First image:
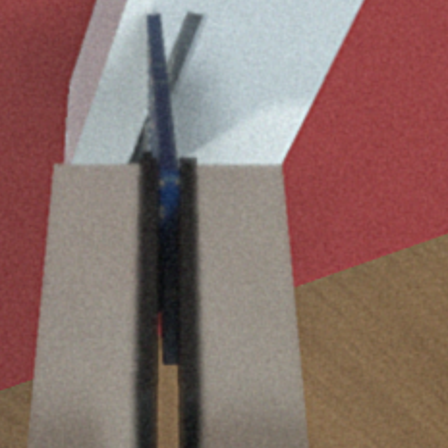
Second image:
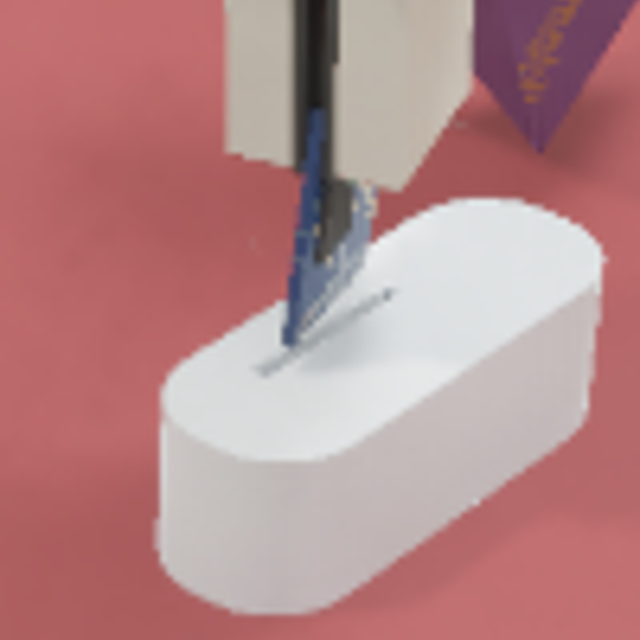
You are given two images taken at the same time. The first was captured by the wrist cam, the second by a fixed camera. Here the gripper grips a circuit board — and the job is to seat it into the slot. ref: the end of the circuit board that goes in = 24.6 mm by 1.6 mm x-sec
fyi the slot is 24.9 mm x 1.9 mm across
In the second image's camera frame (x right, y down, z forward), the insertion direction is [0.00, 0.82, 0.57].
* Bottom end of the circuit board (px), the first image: x=154, y=106
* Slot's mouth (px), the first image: x=162, y=99
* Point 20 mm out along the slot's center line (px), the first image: x=165, y=213
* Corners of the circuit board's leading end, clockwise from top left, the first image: x=146, y=13, x=160, y=12, x=162, y=190, x=149, y=191
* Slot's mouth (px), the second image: x=327, y=328
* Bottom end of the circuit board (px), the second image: x=323, y=306
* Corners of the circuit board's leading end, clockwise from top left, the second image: x=353, y=264, x=365, y=267, x=292, y=350, x=279, y=346
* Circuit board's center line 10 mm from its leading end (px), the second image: x=334, y=231
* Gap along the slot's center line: 2.5 mm
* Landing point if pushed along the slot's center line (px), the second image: x=322, y=323
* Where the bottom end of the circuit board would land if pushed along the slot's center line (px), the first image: x=154, y=93

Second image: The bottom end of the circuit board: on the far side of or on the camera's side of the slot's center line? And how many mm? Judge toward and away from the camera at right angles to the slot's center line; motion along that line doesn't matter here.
1.1 mm to the far side

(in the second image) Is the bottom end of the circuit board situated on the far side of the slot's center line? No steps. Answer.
Yes

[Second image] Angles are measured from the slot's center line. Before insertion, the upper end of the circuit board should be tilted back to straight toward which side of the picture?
Left

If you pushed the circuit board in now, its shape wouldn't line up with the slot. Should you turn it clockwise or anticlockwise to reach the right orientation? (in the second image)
Turn it clockwise.

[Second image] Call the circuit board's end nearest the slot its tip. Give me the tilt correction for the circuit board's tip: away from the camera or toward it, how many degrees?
Away from the camera, 5.0°

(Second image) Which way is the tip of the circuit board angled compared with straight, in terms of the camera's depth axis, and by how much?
Toward the camera, 5.0°

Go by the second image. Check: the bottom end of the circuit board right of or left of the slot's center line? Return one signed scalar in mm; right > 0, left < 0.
-0.6

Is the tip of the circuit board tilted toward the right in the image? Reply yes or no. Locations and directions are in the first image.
no

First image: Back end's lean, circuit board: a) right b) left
a
